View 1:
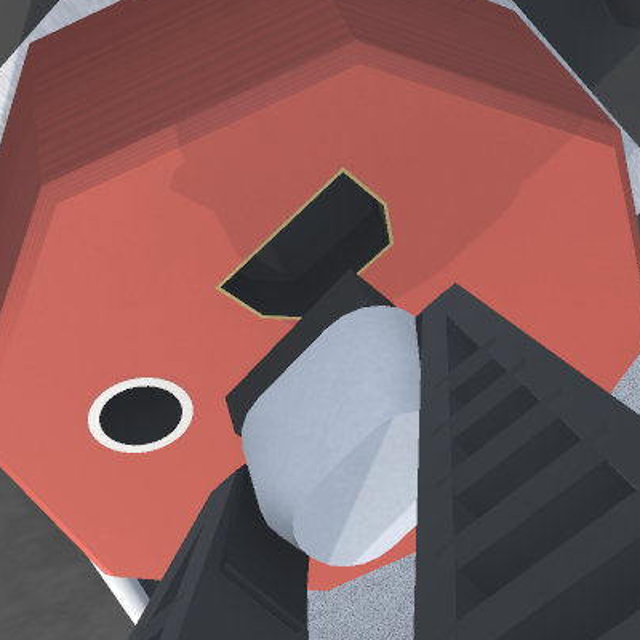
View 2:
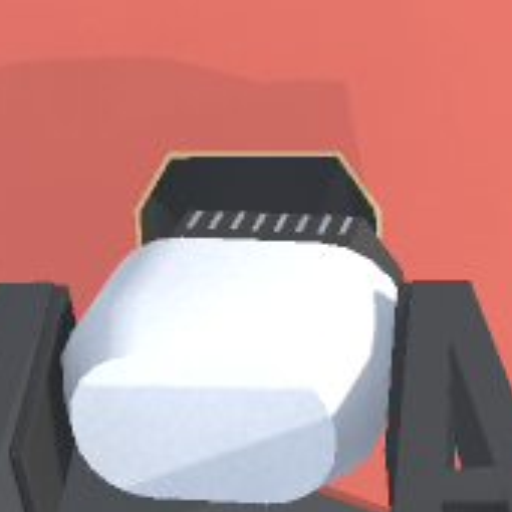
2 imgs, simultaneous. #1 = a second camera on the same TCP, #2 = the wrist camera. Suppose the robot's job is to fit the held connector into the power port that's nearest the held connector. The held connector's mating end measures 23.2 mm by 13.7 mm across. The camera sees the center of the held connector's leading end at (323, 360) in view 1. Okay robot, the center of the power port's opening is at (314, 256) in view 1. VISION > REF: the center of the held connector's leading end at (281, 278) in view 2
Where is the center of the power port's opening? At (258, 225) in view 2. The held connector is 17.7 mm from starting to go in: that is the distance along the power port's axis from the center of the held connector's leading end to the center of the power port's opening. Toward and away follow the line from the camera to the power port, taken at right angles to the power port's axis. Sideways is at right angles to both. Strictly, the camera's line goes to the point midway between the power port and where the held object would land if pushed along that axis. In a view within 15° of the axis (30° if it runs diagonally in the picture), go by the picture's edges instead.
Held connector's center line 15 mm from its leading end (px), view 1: (353, 426)
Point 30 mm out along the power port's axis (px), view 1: (374, 404)
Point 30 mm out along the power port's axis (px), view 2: (213, 327)
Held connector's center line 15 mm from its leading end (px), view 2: (241, 357)
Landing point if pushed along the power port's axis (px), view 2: (302, 222)
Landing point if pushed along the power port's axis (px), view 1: (293, 278)
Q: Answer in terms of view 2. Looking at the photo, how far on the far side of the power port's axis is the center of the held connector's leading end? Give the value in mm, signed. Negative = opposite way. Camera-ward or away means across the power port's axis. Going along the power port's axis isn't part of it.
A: -2
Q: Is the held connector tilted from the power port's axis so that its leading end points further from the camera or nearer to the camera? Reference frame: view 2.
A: Nearer
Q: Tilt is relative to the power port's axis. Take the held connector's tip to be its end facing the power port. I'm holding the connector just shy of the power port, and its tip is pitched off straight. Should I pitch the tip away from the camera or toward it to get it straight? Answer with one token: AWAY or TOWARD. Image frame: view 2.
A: AWAY
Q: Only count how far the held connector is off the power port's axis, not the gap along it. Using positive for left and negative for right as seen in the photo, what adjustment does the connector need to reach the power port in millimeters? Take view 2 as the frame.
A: +4 mm
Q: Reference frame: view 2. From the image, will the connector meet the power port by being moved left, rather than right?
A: Yes
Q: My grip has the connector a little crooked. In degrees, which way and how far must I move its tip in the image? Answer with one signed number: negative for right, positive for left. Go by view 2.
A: 3°
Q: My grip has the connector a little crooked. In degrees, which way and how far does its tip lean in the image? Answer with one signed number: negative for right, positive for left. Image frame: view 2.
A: -3°
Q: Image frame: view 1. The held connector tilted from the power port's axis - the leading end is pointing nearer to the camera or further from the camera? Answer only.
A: Further
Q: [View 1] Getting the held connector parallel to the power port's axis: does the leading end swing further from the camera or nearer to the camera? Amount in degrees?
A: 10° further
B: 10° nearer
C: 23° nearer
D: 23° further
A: B
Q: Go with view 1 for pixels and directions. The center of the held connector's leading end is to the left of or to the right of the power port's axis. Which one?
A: Left
